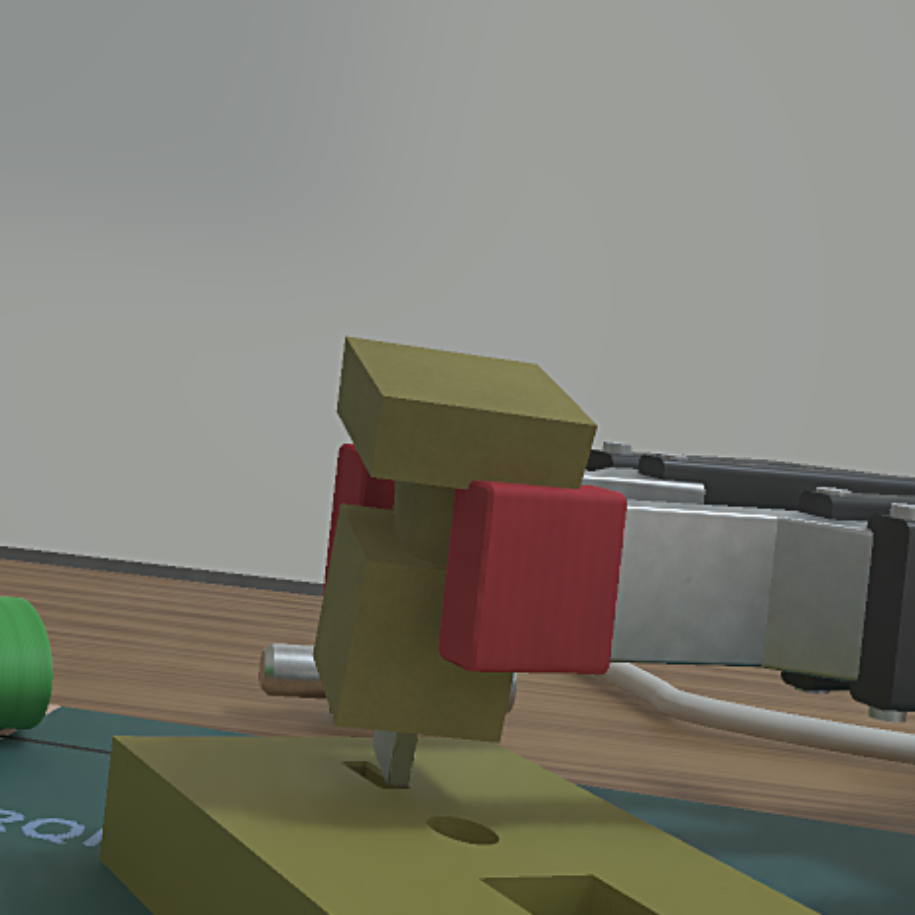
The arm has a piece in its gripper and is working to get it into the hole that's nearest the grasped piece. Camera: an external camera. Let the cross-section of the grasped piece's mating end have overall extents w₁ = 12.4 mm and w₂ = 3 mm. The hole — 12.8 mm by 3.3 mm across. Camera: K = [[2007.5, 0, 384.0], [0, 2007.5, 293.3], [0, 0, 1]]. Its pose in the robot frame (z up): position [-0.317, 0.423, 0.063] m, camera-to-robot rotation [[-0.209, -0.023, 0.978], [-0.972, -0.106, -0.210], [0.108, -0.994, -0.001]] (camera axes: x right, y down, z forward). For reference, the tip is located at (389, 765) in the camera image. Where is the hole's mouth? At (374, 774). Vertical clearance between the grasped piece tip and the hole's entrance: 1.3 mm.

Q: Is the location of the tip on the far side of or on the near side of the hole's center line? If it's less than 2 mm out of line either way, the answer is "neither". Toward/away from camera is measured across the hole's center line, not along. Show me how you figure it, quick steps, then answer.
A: Tip at (389, 765), hole at (374, 774)
Gap along the axis ≈ 1.3 mm
Pushed straight in, it lands at (388, 775)
Its miss has a component of 0.7 px to the far side
Scale that way ≈ 1.84 px/mm
Offset = 0.7 / 1.84 = 0.4 mm
So: neither

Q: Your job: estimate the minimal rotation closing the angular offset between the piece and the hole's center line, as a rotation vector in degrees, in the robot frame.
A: [-2, 11, 0]

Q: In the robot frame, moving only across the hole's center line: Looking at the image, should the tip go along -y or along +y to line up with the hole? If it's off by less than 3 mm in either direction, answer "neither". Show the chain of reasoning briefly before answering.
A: Move right ≈ -1.8 mm, along [-0.23, -0.97, 0.00]
Move to the far side ≈ -0.4 mm, along [0.97, -0.23, 0.00]
y: -1.8 × -0.97 + -0.4 × -0.23 = 1.8 mm
So: neither

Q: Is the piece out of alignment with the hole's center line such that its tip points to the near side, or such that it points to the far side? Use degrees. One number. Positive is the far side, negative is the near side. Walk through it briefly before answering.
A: If it were straight, the piece would be seen about 77° from end-on
It's seen about 67° from end-on
Its top leans 77 - 67 = 10° to the near side, so its tip points to the far side
So: 10

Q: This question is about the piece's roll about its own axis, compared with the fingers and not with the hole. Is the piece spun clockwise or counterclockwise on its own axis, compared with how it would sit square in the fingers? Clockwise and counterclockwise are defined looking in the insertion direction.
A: clockwise

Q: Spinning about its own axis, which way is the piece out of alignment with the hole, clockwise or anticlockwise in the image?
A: It's out clockwise.

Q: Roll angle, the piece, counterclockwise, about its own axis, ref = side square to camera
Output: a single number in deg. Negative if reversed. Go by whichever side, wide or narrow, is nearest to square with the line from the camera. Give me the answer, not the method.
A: 14

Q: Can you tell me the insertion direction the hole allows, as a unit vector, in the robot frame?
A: [0.00, 0.00, -1.00]

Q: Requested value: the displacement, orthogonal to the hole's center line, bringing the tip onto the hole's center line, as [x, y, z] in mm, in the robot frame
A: [0.1, 1.9, 0.0]

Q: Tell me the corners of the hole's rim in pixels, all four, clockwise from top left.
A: (343, 761), (365, 761), (407, 787), (383, 787)

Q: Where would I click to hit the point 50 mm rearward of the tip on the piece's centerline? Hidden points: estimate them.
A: (461, 398)

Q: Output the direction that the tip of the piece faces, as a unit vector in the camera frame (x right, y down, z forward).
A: [-0.18, 0.97, 0.18]
